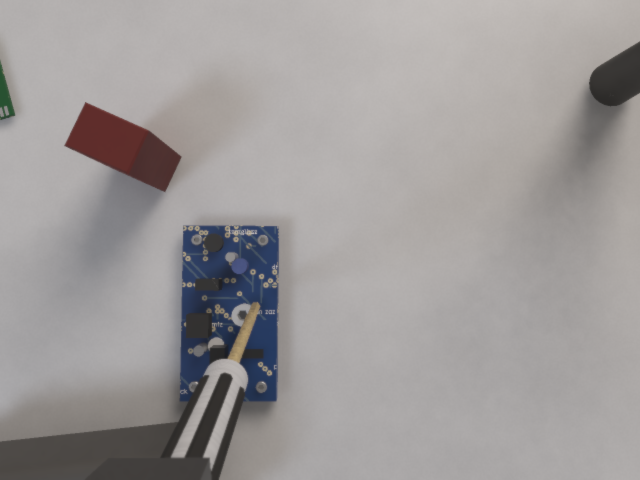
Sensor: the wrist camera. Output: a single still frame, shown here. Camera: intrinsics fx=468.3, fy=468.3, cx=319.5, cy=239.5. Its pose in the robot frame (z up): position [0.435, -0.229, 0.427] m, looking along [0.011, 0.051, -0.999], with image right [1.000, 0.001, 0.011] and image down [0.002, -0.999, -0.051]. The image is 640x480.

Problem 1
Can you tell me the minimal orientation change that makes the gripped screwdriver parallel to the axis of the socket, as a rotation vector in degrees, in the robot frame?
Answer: [-17, 2, 0]
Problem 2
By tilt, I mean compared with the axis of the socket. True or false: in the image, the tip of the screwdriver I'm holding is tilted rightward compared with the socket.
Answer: True
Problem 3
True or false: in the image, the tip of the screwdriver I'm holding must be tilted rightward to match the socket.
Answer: False
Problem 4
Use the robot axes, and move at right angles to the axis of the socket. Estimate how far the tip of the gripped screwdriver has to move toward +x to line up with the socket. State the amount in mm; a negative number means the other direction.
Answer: -5.0
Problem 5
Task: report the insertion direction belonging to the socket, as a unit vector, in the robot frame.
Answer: [0.00, 0.00, -1.00]
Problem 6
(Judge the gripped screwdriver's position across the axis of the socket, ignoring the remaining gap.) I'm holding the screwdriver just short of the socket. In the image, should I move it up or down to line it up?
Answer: down
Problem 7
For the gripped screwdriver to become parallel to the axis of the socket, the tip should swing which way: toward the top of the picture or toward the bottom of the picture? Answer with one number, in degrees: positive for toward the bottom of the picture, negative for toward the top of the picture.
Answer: 17
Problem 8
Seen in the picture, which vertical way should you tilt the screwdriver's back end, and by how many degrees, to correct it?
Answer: Up, 17°
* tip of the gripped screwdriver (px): (255, 305)
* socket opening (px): (242, 315)
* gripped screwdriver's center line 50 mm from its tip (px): (225, 380)
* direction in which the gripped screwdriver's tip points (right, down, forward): [0.02, -0.24, 0.97]
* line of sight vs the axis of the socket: 11 deg
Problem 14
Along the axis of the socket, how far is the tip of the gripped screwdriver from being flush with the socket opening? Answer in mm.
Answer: Hard to tell when looking along the axis: probably 0 to 12 mm. A look from the side would help.
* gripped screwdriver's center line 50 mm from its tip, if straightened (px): (230, 324)
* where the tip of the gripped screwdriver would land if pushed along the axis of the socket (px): (256, 305)
